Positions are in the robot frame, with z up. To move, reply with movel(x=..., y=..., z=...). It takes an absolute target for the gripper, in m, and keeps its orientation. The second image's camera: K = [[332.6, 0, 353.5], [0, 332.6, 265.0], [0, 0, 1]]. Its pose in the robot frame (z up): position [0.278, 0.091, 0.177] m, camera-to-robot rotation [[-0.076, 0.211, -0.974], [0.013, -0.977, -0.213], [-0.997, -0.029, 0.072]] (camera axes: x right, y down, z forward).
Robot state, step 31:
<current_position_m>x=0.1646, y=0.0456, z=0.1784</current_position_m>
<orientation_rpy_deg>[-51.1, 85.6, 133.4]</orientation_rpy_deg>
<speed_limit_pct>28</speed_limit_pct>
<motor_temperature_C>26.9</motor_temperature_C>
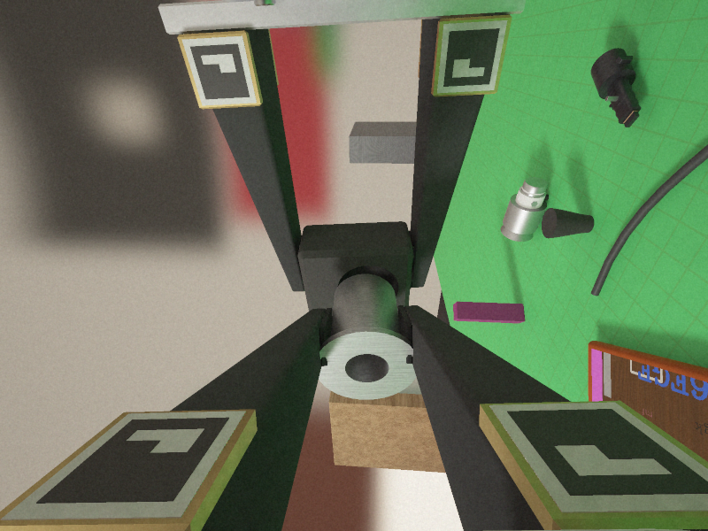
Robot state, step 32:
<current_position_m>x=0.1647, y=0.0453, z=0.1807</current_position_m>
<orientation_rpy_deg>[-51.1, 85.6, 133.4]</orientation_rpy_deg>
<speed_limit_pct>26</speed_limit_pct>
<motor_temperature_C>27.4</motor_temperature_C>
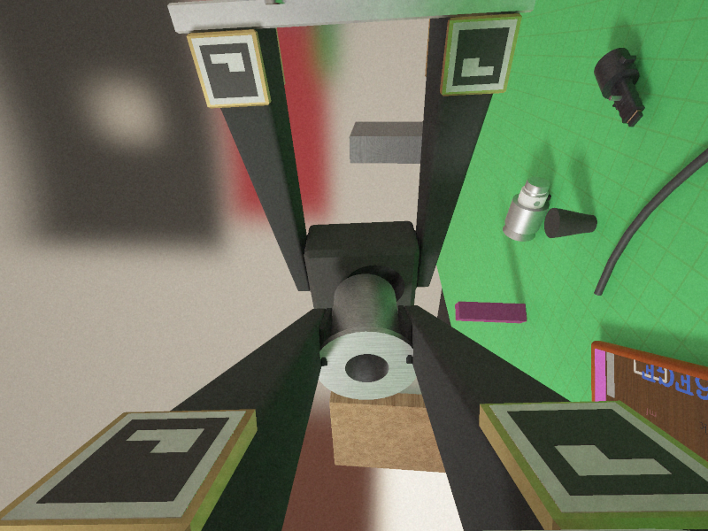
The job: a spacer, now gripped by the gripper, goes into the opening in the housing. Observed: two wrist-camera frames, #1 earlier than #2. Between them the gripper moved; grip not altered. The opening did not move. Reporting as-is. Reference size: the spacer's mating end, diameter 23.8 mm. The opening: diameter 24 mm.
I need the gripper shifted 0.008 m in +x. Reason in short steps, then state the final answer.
Now at x=0.1647, y=0.0453, z=0.1807
Move by x=0.0080, y=0.0000, z=0.0000
x: 0.1647 + 0.0080 = 0.1727
y: 0.0453 + 0.0000 = 0.0453
z: 0.1807 + 0.0000 = 0.1807
Answer: movel(x=0.1727, y=0.0453, z=0.1807)
